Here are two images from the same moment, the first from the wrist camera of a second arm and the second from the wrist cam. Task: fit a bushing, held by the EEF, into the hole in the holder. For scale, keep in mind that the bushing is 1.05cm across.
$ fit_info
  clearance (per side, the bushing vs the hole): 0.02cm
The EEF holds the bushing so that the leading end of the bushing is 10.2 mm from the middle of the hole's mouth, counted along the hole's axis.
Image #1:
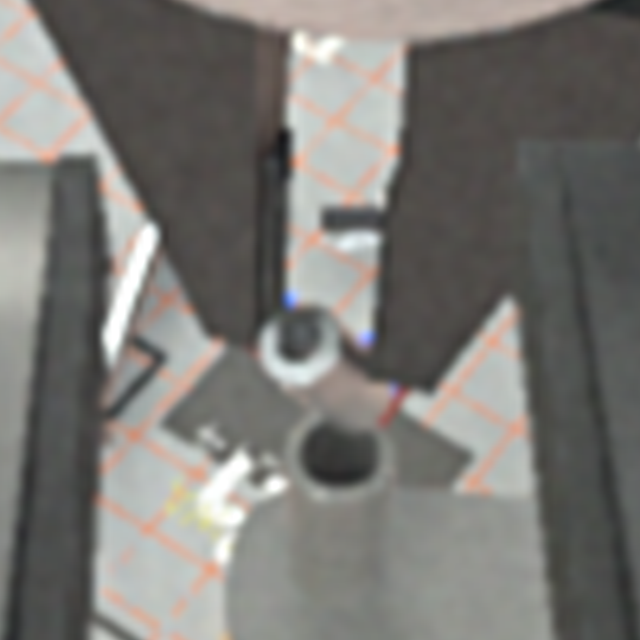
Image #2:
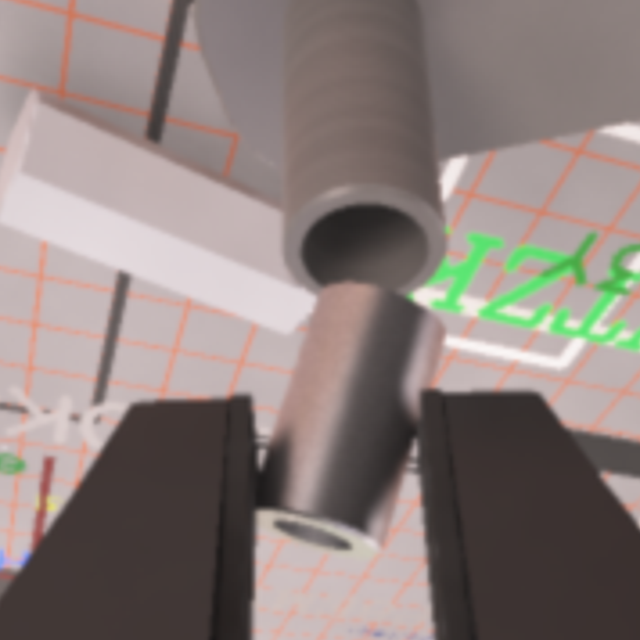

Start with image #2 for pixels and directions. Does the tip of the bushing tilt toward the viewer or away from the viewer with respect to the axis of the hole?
Toward

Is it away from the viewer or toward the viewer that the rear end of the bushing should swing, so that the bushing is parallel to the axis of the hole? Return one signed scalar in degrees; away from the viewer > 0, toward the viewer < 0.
-16

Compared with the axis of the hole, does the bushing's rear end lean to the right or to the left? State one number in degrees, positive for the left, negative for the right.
19

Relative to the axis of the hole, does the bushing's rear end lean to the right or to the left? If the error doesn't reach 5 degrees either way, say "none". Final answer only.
Left
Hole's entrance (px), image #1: [339, 453]
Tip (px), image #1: [354, 393]
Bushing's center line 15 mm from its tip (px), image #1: [308, 350]
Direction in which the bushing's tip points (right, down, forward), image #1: [0.37, 0.34, 0.86]
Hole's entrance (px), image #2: [365, 252]
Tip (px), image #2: [381, 318]
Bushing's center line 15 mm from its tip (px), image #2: [324, 498]
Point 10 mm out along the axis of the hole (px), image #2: [369, 343]
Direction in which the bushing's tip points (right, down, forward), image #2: [0.29, -0.93, 0.23]
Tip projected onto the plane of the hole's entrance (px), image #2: [375, 224]
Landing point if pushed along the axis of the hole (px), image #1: [352, 436]

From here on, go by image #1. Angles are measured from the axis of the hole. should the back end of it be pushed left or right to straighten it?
right
